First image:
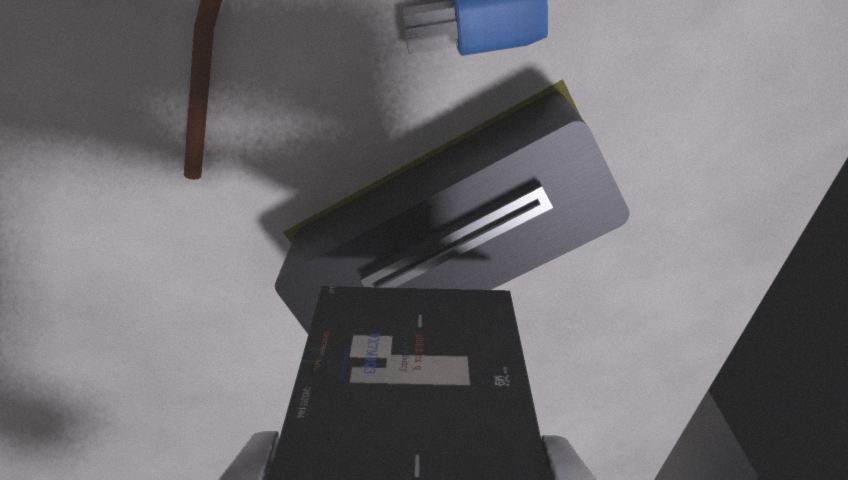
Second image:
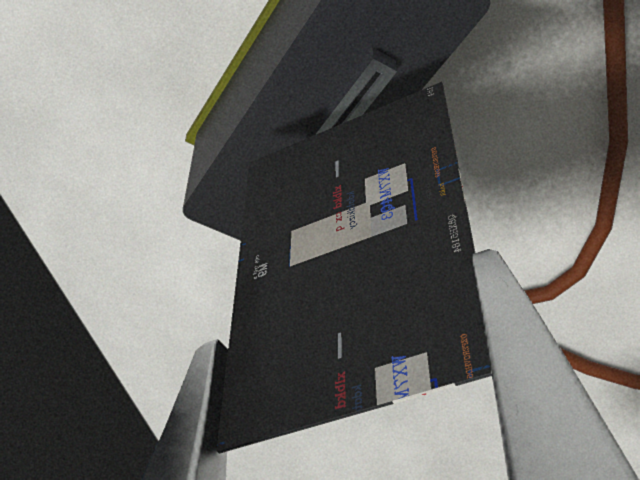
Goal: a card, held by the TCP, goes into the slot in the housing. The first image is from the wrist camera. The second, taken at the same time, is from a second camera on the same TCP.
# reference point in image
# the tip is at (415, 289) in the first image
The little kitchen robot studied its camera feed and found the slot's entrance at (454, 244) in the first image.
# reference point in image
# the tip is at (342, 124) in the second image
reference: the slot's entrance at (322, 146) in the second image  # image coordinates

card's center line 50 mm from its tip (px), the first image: (412, 401)
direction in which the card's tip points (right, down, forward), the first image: [0.01, -0.43, 0.90]
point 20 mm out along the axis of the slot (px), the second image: (322, 195)
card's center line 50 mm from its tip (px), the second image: (345, 267)
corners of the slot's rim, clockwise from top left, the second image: (374, 75), (378, 77), (277, 207), (273, 205)
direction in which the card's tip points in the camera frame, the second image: [0.01, -0.69, 0.72]
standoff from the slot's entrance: 9.0 mm
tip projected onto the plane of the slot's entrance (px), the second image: (341, 103)
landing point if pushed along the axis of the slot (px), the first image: (416, 274)

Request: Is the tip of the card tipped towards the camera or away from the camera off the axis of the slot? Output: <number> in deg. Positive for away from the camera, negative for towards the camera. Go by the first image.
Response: -1

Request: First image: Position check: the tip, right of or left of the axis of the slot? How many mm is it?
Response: left, 11.5 mm

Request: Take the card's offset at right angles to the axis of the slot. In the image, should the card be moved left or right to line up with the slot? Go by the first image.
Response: Right

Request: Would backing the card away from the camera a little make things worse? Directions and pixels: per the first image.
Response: Yes

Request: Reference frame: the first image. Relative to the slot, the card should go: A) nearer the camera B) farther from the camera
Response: A

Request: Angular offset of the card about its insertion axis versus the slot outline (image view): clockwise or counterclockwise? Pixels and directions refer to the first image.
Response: clockwise
